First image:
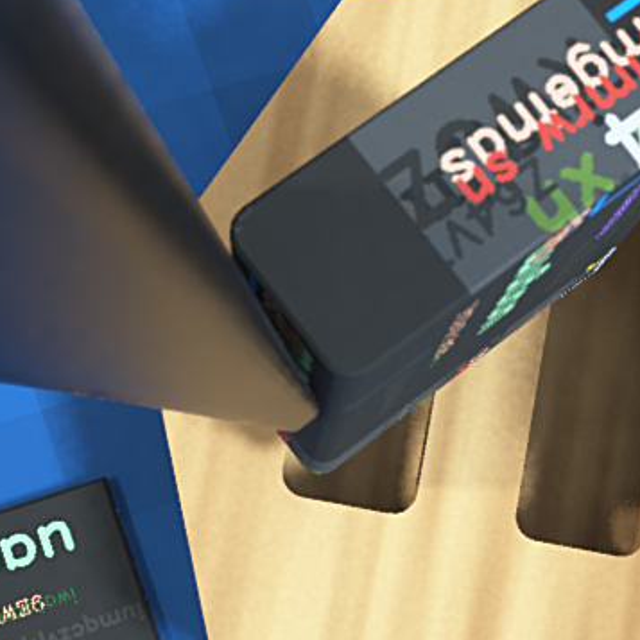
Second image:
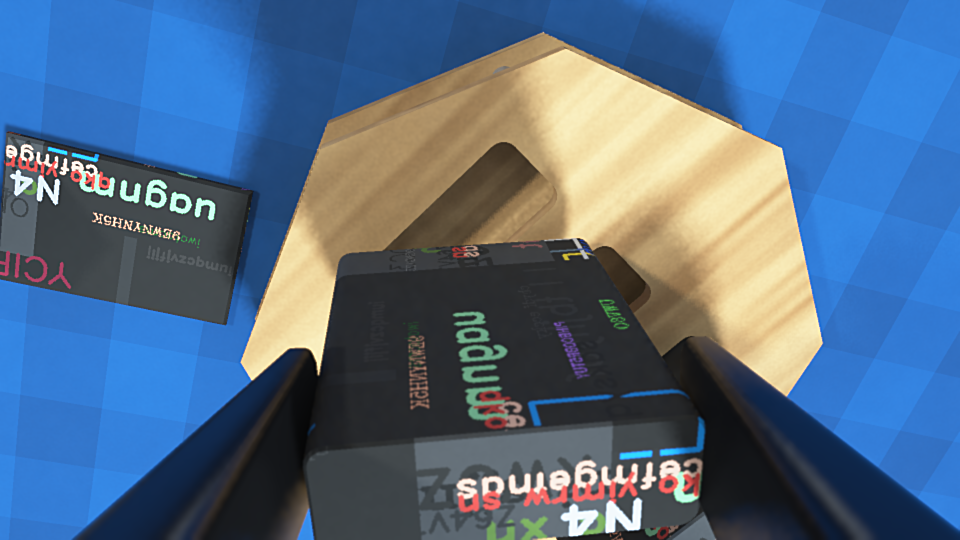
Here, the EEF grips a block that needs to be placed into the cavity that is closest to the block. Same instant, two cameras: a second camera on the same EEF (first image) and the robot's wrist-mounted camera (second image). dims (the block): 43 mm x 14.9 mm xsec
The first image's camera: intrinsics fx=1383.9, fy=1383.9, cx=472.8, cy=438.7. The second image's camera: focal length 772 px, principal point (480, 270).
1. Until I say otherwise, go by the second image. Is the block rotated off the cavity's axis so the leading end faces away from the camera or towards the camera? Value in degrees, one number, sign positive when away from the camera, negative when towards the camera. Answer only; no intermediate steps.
+2
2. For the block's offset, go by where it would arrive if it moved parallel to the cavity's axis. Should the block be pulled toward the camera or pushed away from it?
pulled
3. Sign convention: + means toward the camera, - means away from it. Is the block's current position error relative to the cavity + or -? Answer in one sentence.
The error is -.
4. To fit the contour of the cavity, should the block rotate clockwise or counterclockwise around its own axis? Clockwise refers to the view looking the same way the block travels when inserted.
Counterclockwise
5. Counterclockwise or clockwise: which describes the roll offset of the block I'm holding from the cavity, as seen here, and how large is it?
Clockwise, 42°.
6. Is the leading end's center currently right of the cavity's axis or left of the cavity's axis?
Right
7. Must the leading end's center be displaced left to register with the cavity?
Yes
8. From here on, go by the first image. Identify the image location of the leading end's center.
(427, 315)
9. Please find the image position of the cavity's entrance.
(379, 322)
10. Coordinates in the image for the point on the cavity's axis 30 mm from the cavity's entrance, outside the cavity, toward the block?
(412, 256)
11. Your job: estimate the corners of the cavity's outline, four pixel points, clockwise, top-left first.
(347, 132), (476, 161), (413, 518), (277, 493)
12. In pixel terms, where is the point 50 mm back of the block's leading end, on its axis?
(501, 162)
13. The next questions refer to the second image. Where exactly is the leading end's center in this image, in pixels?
(466, 284)
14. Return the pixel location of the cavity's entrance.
(444, 250)
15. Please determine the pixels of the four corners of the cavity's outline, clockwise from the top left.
(328, 302), (504, 135), (563, 197), (391, 354)
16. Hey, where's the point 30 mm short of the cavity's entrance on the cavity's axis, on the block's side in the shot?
(458, 330)
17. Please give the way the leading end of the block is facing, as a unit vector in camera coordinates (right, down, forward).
[-0.10, -0.38, 0.92]
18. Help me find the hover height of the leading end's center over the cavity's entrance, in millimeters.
8 mm
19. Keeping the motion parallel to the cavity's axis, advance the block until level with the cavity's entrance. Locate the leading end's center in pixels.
(462, 266)
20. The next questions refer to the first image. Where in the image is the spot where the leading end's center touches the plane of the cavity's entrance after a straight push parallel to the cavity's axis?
(418, 330)
